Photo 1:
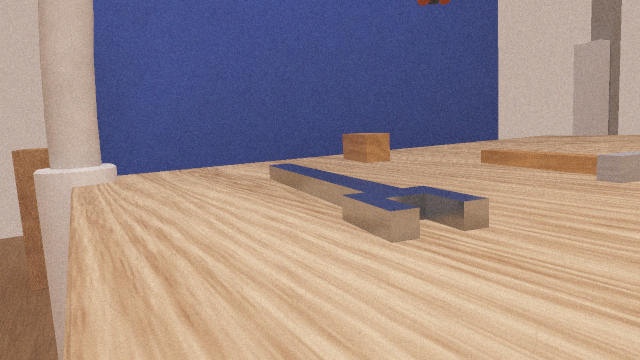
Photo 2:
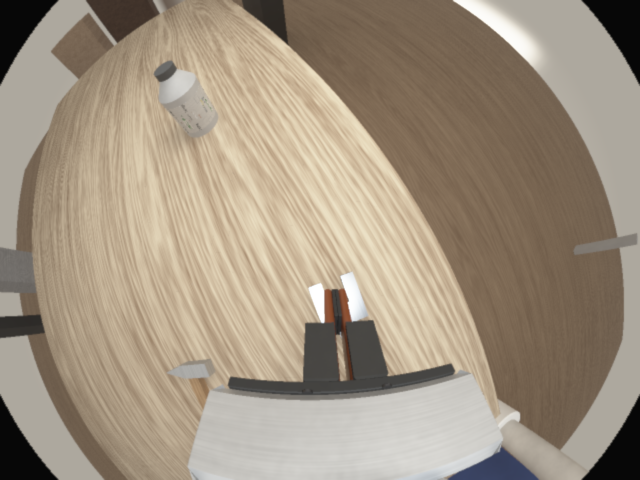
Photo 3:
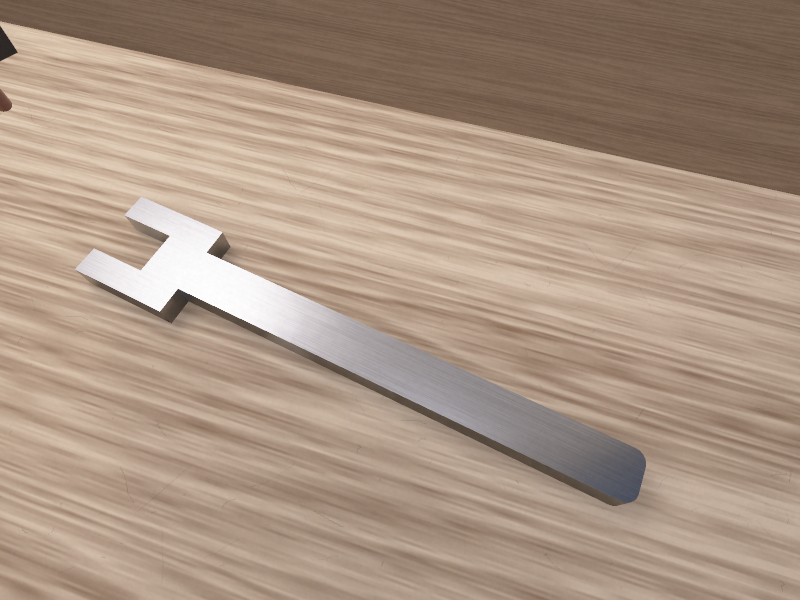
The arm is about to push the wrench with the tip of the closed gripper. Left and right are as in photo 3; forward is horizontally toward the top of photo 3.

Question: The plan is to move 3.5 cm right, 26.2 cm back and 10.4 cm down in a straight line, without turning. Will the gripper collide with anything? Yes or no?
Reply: Yes
